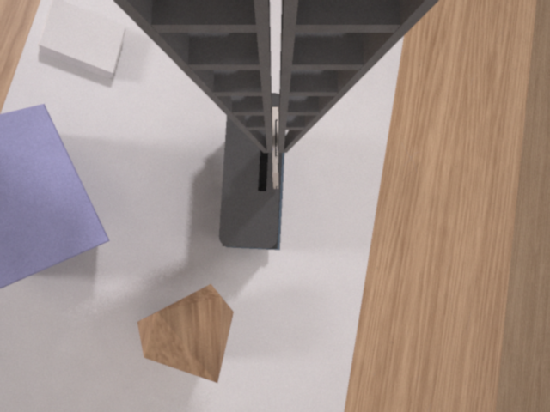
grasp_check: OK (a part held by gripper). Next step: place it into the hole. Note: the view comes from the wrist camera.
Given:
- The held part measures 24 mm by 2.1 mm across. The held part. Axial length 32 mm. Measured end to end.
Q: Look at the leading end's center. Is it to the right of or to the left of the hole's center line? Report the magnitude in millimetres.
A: right, 5.5 mm
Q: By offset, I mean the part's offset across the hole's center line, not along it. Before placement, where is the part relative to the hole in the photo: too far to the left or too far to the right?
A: It's too far to the right.
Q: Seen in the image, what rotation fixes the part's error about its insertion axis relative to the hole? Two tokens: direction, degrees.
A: clockwise 3
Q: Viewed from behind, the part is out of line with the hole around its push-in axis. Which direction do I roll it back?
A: Clockwise
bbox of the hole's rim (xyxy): [257, 134, 269, 191]
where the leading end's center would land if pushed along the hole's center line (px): (276, 163)
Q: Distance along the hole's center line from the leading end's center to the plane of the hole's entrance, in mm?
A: Can't tell exactly from nearly end-on: probably 0 to 14 mm. A look from the side would help.
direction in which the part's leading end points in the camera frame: [0.01, 0.13, 0.99]
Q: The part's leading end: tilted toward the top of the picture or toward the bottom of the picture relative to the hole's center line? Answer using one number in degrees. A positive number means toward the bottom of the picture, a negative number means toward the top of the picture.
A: +3
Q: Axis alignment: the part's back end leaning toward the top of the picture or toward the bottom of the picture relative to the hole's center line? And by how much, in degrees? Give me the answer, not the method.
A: up, 3°
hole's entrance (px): (263, 162)
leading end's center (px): (276, 162)
